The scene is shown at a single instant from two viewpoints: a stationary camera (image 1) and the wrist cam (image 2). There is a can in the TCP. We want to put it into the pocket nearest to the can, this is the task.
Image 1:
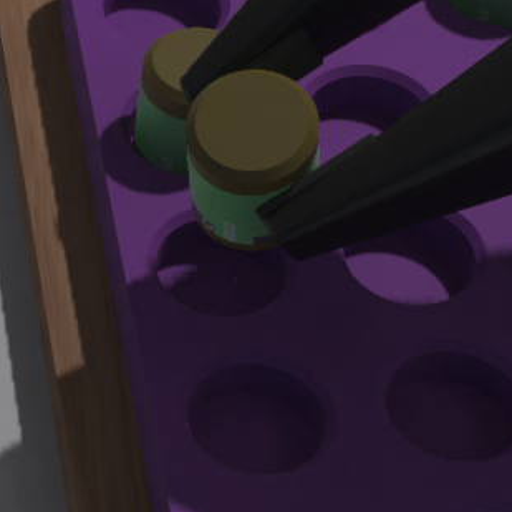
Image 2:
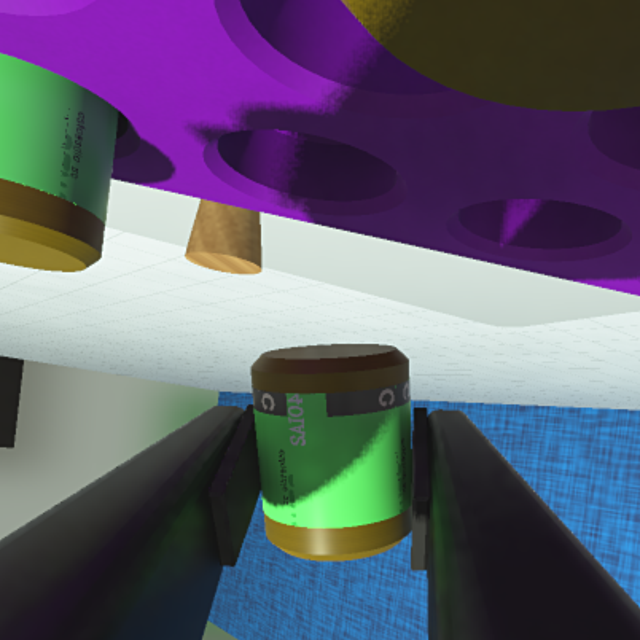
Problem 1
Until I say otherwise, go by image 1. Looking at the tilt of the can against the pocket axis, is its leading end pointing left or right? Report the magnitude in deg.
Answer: Right, 6°

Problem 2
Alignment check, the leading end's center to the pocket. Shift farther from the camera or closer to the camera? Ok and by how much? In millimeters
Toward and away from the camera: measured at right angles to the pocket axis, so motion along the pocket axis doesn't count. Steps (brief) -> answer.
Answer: Image 1: leading end at (254, 199), pocket at (222, 260)
Image 2: leading end at (329, 350), pocket at (307, 178)
Let g be the gap along the axis, d the offset away from image 1's camera, and s the offset to the right in image 1
s ≈ 4.2 mm
In image 1 it looks 14.0 mm out along the axis: 0.66 g + 0.75 d = 14.0
In image 2 it looks 25.7 mm out along the axis: 0.94 g - 0.15 d - 0.31 s = 25.7
Solving: g = 27.8 mm, d = -5.8 mm
So: Farther, 5.8 mm

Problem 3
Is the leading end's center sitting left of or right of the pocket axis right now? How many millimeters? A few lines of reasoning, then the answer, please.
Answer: Leading end at (254, 199), pocket at (222, 260)
Gap along the axis ≈ 27.8 mm
Pushed straight in, it lands at (237, 283)
Its miss has a component of 18.6 px right
Scale that way ≈ 4.48 px/mm
Offset = 18.6 / 4.48 = 4.2 mm
So: Right, 4.2 mm

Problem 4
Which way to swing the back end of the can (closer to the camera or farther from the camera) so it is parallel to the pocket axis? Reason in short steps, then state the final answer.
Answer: If it were straight, the can would be seen about 43° from end-on
It's seen about 28° from end-on
Its back end leans 43 - 28 = 15° closer to the camera, so its leading end points farther from the camera
So: Farther

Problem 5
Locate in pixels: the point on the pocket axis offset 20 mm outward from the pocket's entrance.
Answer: (234, 201)

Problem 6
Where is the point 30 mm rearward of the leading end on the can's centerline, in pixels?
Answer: (252, 129)

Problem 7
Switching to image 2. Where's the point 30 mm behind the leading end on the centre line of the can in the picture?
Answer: (339, 518)

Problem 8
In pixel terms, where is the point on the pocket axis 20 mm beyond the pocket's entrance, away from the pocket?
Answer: (292, 298)

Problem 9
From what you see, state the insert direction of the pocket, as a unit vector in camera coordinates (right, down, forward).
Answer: [0.13, -0.99, -0.02]

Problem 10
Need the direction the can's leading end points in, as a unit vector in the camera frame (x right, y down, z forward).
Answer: [-0.04, -0.96, -0.27]

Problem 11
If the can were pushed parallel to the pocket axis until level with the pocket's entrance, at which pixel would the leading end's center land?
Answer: (350, 184)
